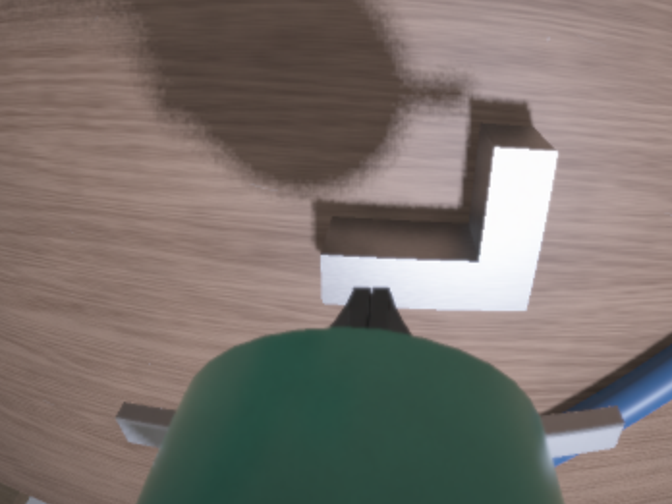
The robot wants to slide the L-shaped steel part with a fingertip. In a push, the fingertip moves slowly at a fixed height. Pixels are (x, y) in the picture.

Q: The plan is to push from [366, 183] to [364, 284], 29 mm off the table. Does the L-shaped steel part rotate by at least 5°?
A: Yes
